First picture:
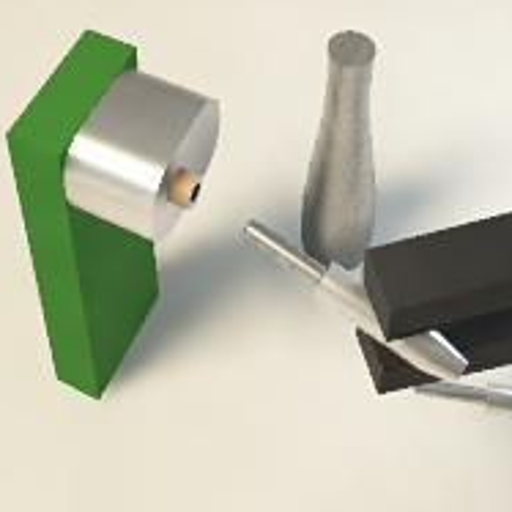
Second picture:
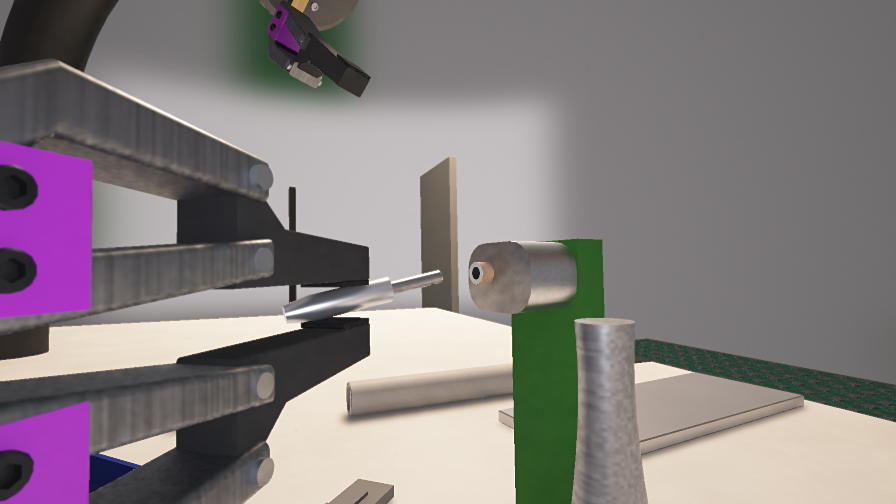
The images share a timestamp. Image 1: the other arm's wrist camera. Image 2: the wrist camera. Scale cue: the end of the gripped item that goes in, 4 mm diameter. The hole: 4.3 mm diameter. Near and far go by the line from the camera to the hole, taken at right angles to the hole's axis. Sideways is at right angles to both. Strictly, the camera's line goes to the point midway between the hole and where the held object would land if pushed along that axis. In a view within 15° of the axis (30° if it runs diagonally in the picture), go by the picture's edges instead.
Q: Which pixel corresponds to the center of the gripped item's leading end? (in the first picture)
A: (246, 225)
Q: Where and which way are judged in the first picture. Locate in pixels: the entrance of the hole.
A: (195, 192)
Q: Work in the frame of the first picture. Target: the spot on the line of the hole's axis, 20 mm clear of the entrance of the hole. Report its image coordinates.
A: (284, 230)
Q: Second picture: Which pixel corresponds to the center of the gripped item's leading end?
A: (441, 276)
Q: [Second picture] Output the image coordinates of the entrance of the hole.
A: (476, 273)
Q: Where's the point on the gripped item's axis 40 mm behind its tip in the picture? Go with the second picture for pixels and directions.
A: (315, 307)
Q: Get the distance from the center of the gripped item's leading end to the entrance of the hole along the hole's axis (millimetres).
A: 13 mm
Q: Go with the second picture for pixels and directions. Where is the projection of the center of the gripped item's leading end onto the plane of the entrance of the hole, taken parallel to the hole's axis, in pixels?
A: (472, 275)
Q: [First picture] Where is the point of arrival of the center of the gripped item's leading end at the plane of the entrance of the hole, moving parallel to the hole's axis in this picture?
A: (190, 202)
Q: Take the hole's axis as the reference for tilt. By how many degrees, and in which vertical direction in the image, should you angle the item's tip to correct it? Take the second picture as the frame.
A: 11° down
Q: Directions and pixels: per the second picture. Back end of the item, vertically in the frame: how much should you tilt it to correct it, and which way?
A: 11°, up
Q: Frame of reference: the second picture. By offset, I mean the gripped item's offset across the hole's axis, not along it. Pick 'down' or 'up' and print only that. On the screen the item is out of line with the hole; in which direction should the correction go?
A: up
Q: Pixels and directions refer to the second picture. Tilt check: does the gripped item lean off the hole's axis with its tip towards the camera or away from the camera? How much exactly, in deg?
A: Towards, 7°
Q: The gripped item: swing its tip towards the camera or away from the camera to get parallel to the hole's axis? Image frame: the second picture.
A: Away
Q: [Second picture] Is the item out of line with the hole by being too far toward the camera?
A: No
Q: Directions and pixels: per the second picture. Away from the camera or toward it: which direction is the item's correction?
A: Toward the camera.
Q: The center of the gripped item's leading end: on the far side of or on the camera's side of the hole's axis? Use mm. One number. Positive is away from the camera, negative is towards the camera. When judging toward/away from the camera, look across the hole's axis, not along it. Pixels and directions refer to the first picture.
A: 0
